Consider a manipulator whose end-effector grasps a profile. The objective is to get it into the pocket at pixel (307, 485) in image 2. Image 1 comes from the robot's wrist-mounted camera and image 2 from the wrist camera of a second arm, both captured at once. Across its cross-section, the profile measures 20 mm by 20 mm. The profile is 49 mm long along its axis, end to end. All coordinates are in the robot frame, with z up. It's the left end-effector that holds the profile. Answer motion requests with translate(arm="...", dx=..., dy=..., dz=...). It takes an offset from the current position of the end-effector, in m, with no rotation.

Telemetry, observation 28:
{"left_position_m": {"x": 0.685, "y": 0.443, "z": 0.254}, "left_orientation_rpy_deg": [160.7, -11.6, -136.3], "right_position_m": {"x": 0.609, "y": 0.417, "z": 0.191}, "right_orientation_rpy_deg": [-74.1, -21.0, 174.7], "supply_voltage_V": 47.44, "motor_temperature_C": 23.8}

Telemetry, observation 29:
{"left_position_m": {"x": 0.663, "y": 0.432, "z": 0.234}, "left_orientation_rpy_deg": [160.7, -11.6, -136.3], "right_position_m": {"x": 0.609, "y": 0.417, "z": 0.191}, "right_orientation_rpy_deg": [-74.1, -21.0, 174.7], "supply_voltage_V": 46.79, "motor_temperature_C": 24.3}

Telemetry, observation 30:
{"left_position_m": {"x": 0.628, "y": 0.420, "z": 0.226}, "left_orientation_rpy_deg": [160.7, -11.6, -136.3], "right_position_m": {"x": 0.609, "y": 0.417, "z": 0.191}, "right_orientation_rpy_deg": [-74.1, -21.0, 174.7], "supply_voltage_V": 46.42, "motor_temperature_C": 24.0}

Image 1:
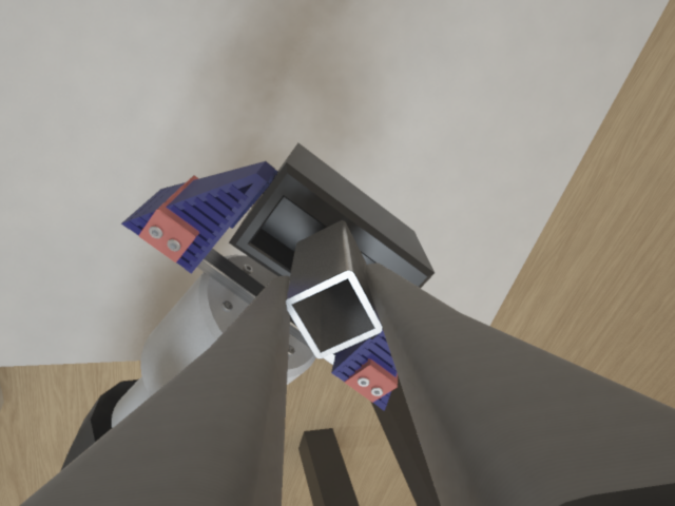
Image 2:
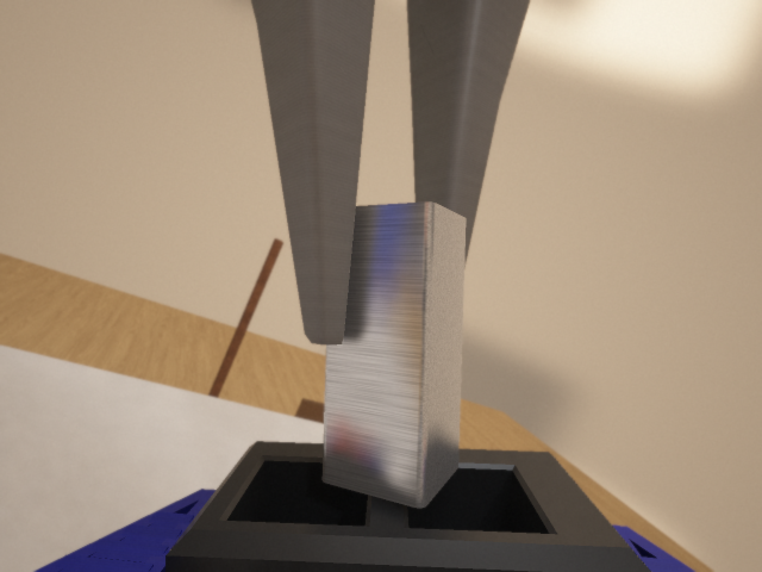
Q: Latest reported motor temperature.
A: 24.0 C
